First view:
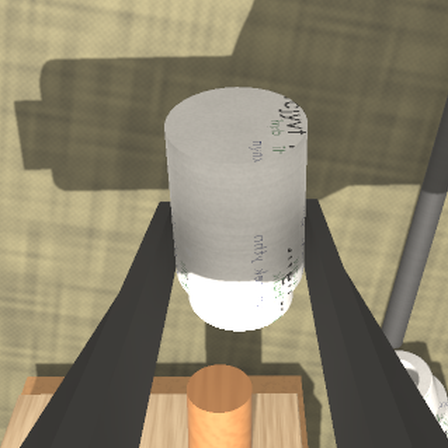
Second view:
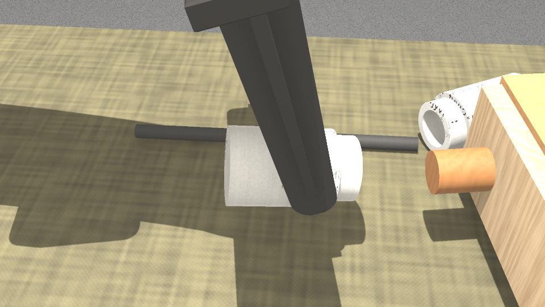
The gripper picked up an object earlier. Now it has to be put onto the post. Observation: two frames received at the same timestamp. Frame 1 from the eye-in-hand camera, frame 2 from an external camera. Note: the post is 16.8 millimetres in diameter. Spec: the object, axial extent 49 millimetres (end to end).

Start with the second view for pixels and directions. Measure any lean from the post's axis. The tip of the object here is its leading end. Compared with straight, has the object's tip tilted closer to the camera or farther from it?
Farther from the camera.
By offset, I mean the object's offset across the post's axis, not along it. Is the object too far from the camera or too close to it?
Too far from the camera, by 4.5 mm.
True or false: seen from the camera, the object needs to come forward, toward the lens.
True
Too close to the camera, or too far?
Too far.
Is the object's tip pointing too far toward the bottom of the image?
Yes
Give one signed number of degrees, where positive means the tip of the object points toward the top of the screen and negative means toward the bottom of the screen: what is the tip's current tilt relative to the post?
-4
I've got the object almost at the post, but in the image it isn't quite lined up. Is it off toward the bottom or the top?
top
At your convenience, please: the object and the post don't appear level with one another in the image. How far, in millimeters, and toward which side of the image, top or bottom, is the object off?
Toward the top, 3.3 mm
